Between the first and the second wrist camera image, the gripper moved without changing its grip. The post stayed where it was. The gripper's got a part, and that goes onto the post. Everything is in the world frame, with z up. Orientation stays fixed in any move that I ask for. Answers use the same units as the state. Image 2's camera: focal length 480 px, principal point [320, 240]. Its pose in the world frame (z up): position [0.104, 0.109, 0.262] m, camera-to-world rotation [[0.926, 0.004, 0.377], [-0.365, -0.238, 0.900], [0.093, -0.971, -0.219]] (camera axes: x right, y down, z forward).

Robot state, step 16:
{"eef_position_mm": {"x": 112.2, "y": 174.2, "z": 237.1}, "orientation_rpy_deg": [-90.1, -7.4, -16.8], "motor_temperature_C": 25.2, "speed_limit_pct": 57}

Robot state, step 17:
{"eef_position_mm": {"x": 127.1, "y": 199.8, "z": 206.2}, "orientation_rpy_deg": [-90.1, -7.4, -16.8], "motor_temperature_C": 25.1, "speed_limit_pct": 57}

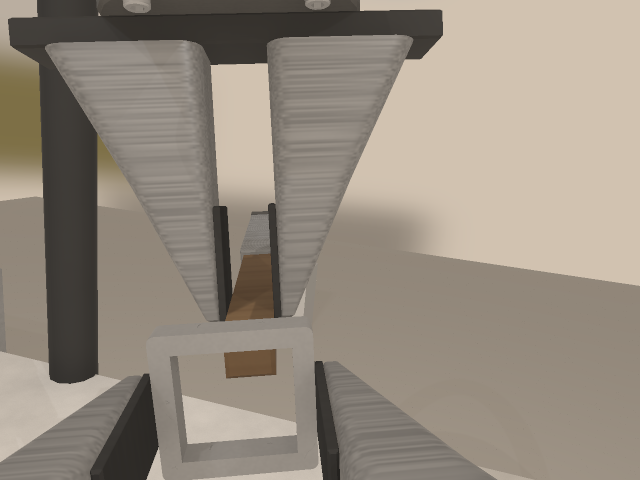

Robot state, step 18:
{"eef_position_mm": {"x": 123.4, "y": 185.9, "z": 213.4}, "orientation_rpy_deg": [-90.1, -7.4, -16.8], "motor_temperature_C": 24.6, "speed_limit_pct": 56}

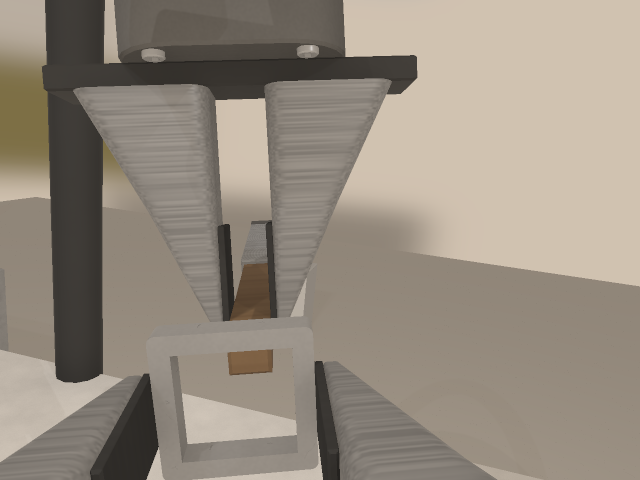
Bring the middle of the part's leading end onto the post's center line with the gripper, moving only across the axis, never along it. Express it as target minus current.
{"x": 0.9, "y": -0.3, "z": -3.0}
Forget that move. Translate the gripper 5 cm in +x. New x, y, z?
{"x": 173.4, "y": 185.9, "z": 213.4}
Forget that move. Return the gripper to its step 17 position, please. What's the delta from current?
{"x": 3.7, "y": 13.9, "z": -7.2}
